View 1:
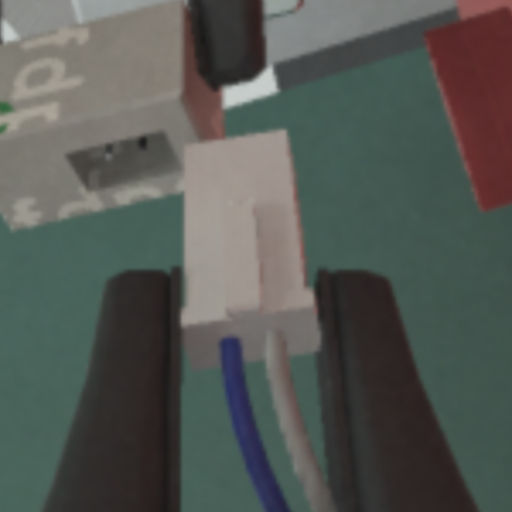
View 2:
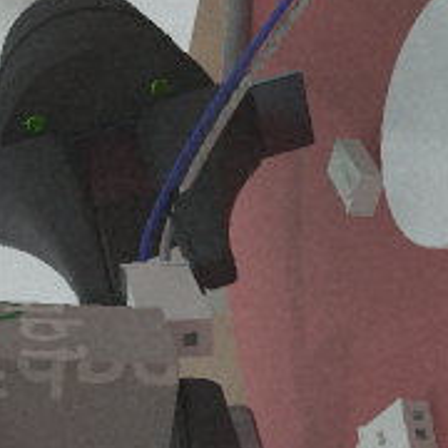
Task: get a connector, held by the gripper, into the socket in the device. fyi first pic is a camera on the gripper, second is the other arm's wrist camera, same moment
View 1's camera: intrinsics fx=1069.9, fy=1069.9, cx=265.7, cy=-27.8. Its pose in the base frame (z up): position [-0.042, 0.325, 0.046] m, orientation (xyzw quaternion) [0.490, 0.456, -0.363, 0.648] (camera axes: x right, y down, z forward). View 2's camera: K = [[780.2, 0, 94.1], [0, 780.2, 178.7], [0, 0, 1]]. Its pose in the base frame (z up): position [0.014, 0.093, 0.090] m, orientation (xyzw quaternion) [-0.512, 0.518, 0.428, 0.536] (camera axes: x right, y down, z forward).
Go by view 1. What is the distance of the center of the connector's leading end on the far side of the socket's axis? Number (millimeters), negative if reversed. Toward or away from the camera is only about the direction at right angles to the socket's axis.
-4
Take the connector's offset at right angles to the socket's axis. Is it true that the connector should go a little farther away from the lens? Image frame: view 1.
Yes
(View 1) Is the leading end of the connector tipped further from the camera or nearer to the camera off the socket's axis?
further
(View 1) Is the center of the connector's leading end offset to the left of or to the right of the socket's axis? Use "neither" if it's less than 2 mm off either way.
right
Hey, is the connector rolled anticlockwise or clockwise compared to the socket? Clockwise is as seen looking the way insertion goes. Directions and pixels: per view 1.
clockwise
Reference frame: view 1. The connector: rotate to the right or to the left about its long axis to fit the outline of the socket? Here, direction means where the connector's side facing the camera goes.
left
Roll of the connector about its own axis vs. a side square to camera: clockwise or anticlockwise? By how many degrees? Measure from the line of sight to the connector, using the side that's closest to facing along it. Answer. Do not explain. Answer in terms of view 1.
anticlockwise, 7 degrees
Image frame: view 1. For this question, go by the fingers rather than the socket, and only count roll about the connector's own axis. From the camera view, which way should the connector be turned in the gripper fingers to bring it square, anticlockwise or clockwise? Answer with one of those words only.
clockwise
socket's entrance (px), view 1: (124, 162)
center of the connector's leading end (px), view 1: (239, 156)
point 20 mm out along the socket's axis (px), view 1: (115, 315)
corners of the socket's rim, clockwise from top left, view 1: (63, 153), (163, 130), (184, 170), (87, 192)
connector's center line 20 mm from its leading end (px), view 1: (249, 306)
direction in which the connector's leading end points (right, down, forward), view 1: [-0.07, -0.59, 0.81]
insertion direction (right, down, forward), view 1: [-0.06, -0.63, 0.77]
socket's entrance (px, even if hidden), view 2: (90, 349)
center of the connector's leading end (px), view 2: (176, 340)
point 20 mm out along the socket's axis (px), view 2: (81, 289)
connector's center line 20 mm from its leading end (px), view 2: (158, 288)
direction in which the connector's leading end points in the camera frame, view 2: [0.06, 0.27, -0.96]
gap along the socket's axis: 2 mm
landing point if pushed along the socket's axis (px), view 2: (179, 348)
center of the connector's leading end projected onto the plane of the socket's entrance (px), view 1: (239, 140)
